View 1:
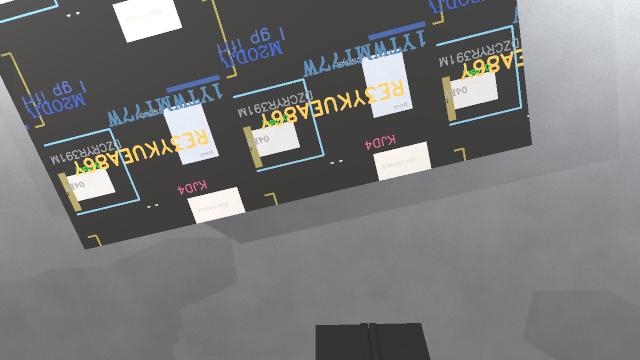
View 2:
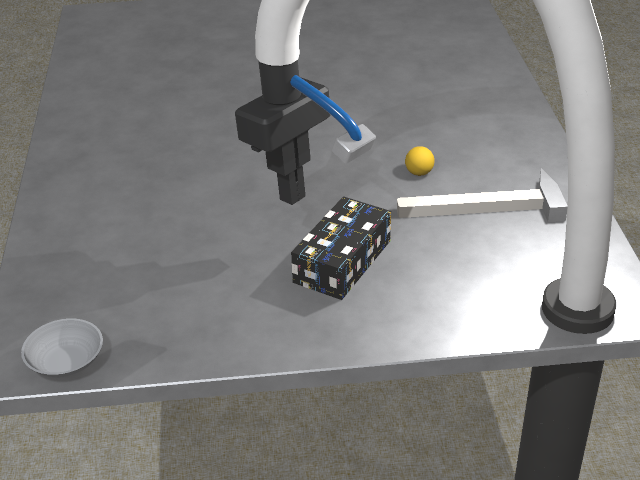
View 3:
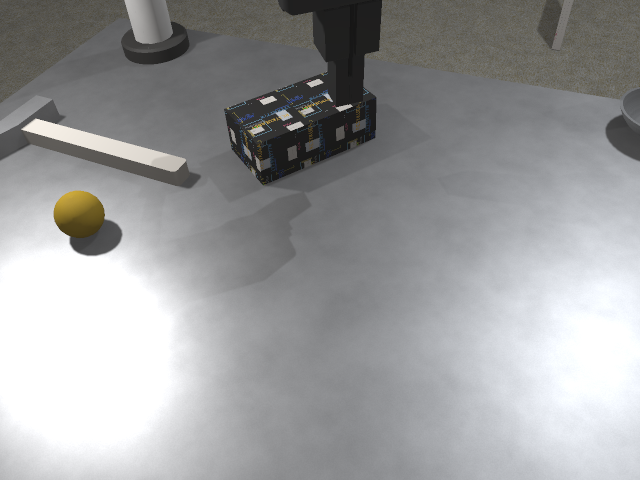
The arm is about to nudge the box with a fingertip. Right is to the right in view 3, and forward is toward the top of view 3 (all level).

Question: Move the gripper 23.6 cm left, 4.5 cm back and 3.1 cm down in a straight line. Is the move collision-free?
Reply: Yes
